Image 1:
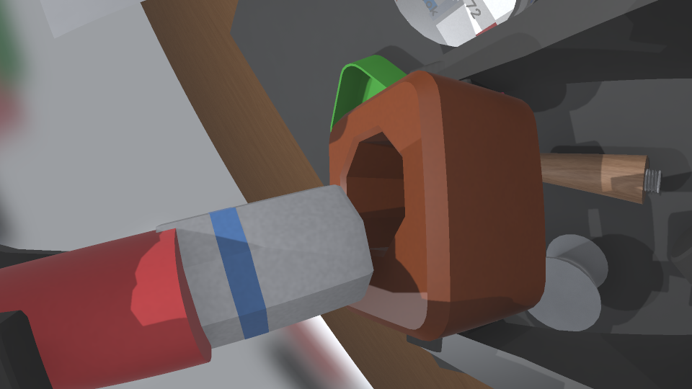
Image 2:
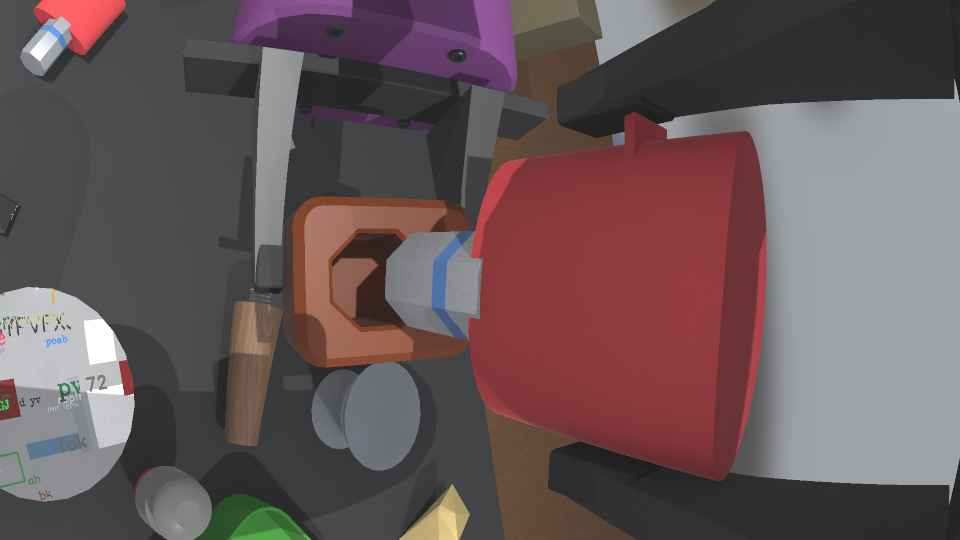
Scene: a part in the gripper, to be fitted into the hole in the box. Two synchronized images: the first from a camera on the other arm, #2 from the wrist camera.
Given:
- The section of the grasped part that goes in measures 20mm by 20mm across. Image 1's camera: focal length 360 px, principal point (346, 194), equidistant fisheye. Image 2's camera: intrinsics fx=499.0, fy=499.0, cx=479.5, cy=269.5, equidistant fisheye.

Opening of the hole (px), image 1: (367, 192)
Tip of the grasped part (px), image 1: (343, 240)
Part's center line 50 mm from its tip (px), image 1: (64, 313)
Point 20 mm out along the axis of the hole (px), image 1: (258, 190)
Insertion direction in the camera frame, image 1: [0.90, 0.01, 0.44]
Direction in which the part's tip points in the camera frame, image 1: [0.89, -0.22, 0.39]
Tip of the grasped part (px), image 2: (422, 279)
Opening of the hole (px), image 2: (379, 279)
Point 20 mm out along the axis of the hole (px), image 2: (410, 279)
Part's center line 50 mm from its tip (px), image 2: (618, 298)
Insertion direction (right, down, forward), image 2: [-0.48, 0.02, 0.88]
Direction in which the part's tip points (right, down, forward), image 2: [-0.67, -0.04, 0.74]
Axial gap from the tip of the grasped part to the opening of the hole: 4.9 mm
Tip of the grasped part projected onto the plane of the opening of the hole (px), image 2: (414, 279)
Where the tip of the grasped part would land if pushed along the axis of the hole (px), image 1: (368, 239)
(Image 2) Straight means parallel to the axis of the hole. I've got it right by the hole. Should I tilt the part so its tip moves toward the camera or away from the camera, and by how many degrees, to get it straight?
Tip away from the camera, 13.3°
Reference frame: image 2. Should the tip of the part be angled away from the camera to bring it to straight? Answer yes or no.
yes
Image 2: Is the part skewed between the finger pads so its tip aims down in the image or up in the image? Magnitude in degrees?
Up, 2.8°
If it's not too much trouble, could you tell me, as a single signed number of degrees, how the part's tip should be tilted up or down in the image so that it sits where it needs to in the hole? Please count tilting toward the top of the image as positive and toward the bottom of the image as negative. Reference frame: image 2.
-3.2°
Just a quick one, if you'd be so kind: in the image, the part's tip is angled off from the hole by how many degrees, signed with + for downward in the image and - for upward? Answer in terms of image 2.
-3.2°
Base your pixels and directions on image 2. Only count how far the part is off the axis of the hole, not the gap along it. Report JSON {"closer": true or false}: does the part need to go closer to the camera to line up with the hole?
{"closer": true}
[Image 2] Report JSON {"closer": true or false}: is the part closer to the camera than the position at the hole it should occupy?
{"closer": false}
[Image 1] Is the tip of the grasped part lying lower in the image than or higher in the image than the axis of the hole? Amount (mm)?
Lower, 8.5 mm
